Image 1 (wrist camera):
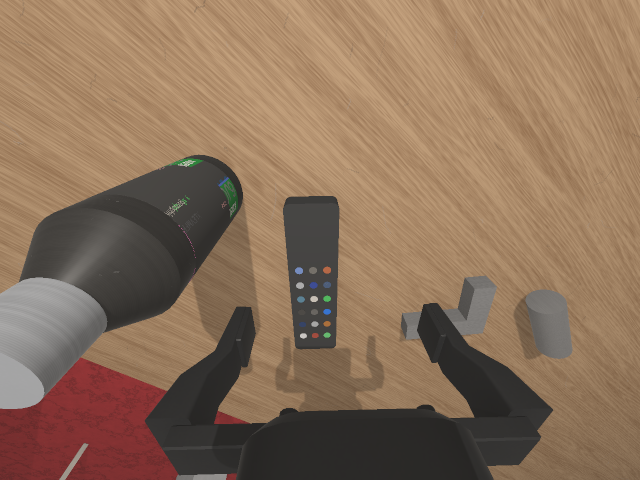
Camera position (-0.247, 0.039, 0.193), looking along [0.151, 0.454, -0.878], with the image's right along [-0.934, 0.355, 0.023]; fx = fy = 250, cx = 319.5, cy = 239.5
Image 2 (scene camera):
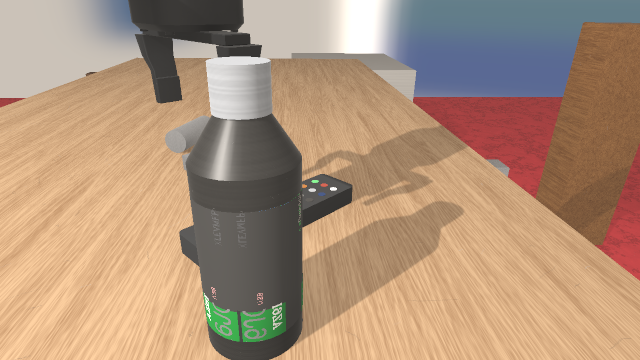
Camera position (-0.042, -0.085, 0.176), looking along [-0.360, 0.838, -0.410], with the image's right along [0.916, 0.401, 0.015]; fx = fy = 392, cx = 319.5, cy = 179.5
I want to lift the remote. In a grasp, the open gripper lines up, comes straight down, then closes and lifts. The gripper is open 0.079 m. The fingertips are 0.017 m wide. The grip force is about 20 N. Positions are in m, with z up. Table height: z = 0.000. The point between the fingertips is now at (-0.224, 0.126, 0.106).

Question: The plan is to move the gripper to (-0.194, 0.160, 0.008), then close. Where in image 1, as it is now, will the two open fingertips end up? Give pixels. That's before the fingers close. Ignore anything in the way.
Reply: (264, 271) and (352, 269)

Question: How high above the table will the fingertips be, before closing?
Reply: 0.008 m

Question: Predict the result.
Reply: It's held firmly, and lifts cleanly.

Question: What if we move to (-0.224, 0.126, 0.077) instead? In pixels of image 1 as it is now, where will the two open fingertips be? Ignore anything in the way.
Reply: (264, 281) and (400, 279)

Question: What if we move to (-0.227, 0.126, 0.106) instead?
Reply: (258, 318) and (424, 315)

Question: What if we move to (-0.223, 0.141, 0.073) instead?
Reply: (274, 296) and (401, 294)

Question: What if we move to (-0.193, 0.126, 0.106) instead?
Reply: (196, 337) and (356, 334)
